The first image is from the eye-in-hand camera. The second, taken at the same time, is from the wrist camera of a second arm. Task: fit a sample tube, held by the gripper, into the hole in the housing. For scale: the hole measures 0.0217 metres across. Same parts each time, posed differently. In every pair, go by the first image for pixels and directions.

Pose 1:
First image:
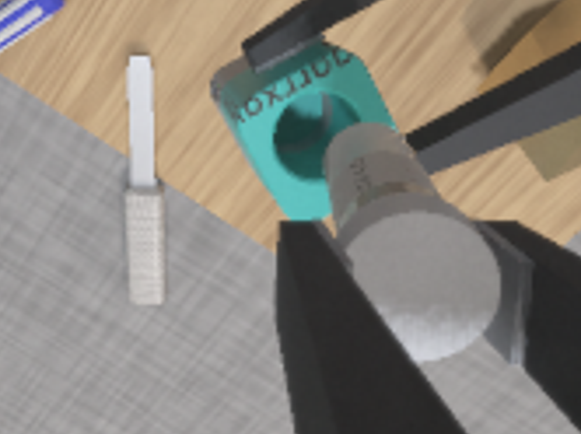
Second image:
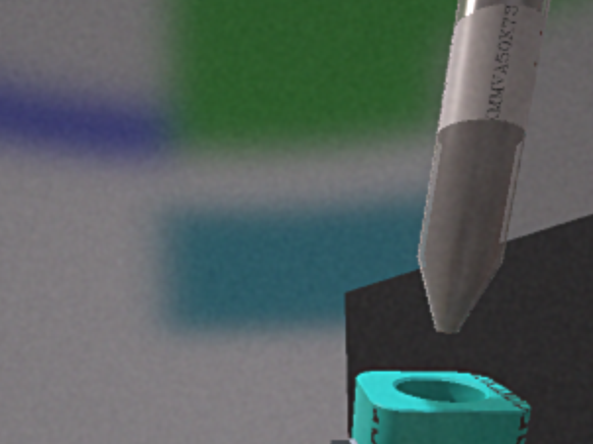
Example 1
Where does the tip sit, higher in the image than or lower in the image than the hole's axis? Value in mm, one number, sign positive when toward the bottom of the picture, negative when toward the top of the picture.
-1
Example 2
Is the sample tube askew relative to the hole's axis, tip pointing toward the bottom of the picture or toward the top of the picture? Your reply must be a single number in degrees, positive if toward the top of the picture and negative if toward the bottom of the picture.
0
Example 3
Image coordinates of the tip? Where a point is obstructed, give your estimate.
(361, 147)
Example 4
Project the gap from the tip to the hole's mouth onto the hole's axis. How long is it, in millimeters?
15 mm

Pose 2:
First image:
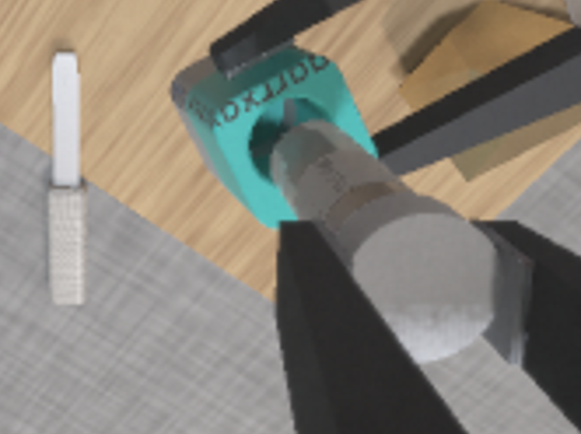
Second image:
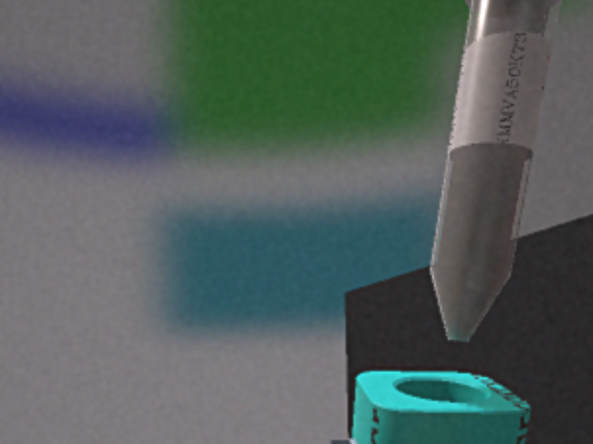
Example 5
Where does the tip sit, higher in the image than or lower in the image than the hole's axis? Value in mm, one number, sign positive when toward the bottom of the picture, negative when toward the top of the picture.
-2
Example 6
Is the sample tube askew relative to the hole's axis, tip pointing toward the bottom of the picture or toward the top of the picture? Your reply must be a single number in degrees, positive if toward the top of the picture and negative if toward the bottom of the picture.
-1
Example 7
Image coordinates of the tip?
(298, 145)
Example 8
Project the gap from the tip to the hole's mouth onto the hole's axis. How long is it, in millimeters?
12 mm

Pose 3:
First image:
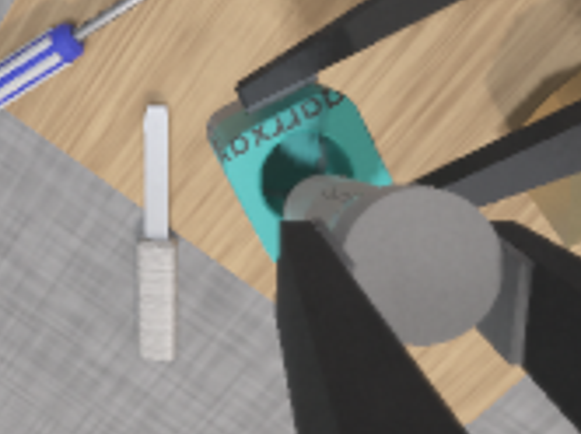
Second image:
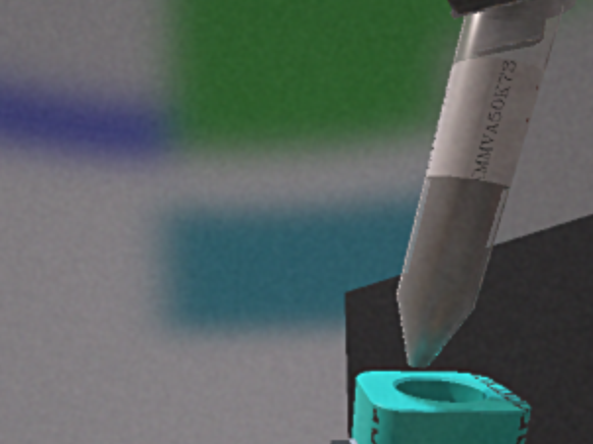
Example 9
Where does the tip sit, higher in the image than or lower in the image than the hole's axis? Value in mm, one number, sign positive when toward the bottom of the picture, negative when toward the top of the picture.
+6
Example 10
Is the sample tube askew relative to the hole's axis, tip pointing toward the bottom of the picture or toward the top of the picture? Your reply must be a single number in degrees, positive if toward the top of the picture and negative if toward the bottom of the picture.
-8
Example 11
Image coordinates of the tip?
(313, 209)
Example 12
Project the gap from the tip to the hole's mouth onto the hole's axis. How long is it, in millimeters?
5 mm

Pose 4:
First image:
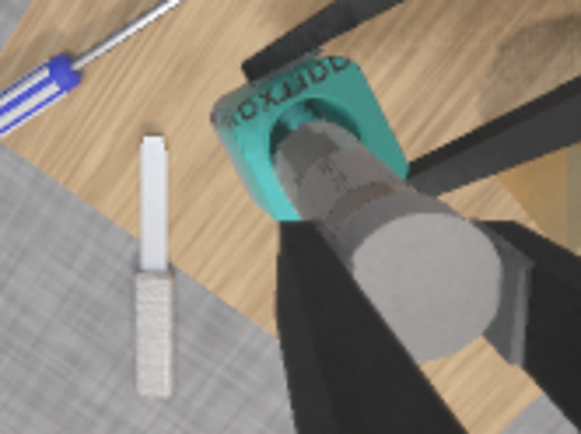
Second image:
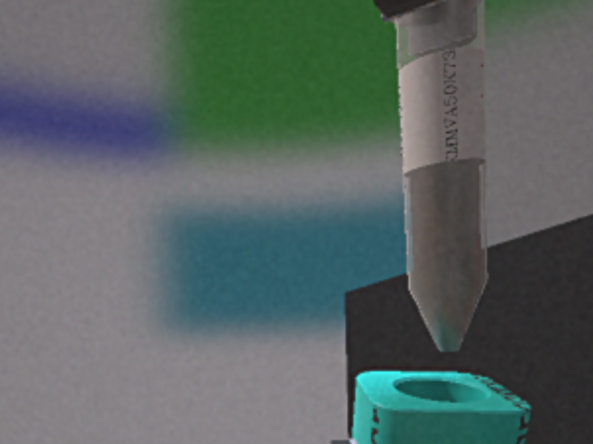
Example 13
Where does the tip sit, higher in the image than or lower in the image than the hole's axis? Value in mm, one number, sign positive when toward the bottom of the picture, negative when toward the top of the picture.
0
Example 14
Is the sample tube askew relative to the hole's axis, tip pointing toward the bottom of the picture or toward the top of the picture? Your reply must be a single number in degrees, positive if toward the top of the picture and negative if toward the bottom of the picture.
+9
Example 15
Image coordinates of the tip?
(302, 145)
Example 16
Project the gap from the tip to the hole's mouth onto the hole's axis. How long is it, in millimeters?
9 mm

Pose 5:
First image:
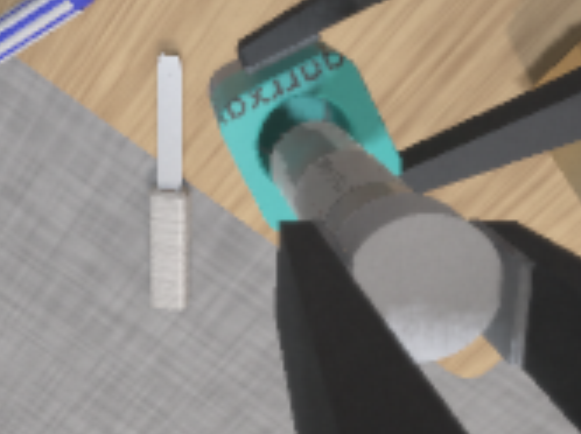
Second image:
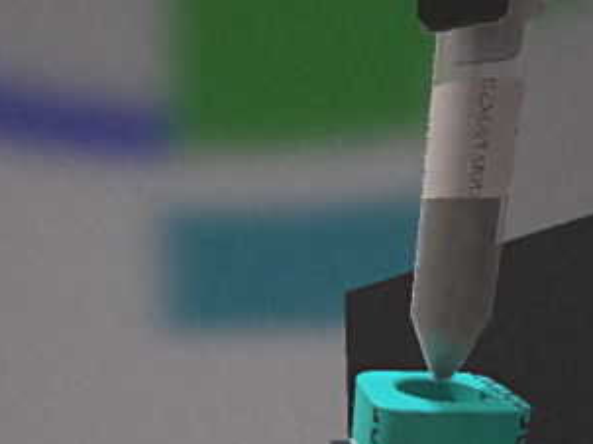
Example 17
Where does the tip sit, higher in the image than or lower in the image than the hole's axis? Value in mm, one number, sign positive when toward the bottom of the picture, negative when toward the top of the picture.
0
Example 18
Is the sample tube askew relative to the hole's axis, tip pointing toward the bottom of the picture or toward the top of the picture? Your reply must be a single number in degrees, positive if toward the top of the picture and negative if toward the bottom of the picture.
0
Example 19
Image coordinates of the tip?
(298, 145)
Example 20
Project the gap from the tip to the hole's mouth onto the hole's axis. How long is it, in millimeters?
1 mm
